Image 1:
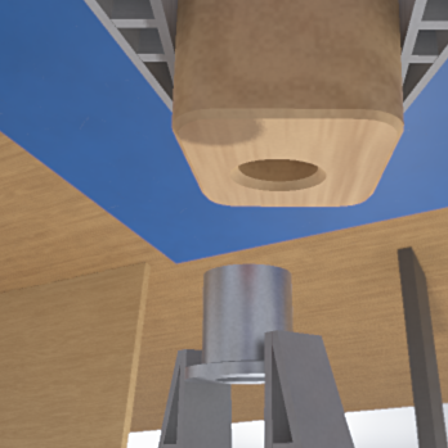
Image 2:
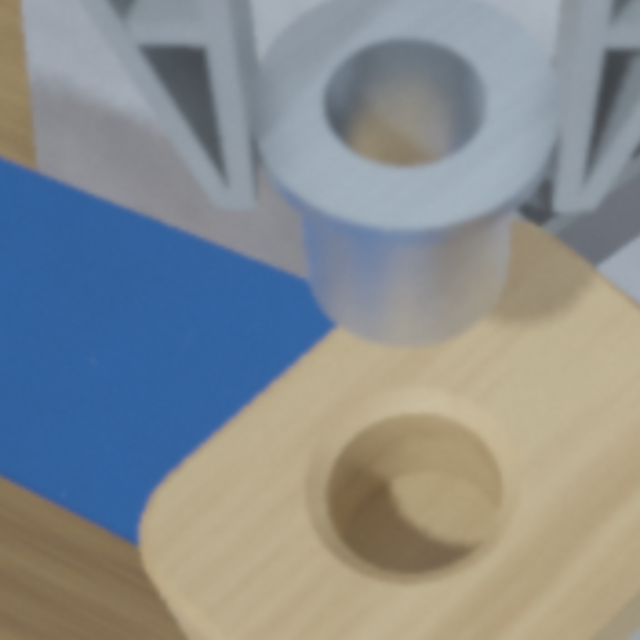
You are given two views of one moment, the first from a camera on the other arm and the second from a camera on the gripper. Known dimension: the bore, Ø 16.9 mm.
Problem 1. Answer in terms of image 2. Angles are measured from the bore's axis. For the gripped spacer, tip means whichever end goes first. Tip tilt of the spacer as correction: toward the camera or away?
As correction, the tip should be tilted 2° away from the camera.
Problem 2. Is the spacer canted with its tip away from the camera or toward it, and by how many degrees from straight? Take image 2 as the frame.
Tip toward the camera, 2°
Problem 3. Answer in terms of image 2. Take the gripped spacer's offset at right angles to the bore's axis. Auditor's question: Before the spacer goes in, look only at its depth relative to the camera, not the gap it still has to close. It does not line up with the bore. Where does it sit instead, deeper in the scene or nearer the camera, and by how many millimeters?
Deeper in the scene, 8.9 mm
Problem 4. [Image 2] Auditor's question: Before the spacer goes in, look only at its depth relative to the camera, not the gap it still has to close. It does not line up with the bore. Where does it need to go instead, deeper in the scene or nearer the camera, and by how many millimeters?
Nearer the camera, 8.9 mm
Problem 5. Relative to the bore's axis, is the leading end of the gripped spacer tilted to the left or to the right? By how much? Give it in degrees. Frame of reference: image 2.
left, 5 degrees
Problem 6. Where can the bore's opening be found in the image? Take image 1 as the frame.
[278, 176]
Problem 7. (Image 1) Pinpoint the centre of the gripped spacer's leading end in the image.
[247, 275]
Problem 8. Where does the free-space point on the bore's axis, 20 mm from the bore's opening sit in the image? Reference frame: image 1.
[277, 269]
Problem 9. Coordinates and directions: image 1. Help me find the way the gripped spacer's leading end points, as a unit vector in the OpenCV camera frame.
[-0.03, -0.95, 0.30]
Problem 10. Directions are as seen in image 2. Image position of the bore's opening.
[412, 483]
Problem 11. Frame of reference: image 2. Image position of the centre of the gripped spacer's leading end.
[406, 262]
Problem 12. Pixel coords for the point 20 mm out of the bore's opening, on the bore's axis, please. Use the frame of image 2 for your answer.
[390, 376]
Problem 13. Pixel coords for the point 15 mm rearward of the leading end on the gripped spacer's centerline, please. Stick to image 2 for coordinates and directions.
[405, 140]
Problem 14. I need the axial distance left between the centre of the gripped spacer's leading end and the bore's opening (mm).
22.6 mm
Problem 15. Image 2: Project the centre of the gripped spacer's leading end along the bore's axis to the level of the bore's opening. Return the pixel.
[428, 395]
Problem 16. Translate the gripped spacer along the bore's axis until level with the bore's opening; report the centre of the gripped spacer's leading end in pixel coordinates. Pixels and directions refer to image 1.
[249, 163]
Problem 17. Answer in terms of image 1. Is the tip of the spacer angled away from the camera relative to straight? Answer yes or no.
yes
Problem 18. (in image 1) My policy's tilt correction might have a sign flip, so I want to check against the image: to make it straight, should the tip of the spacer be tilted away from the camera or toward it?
The tip should be tilted toward the camera.
